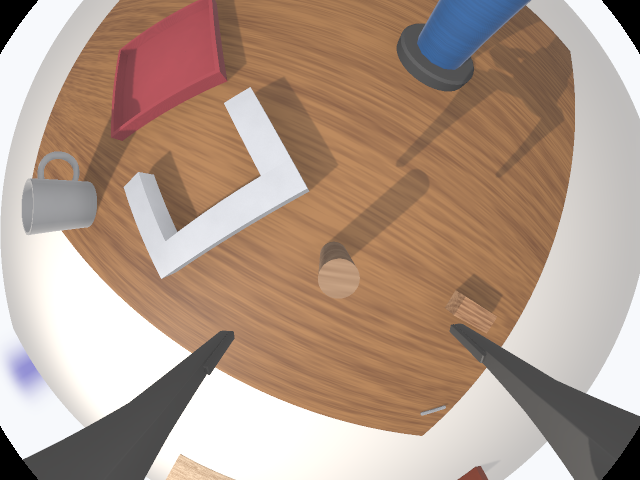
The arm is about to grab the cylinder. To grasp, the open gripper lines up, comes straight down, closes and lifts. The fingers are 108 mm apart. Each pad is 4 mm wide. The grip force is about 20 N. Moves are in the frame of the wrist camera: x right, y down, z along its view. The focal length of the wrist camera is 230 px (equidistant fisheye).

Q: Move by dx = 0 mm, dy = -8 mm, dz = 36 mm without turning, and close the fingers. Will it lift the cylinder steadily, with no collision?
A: No

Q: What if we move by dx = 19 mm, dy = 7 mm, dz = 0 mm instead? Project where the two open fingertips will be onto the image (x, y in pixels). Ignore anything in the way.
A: [272, 349] and [475, 334]

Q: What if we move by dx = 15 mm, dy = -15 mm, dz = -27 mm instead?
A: [244, 328] and [509, 309]
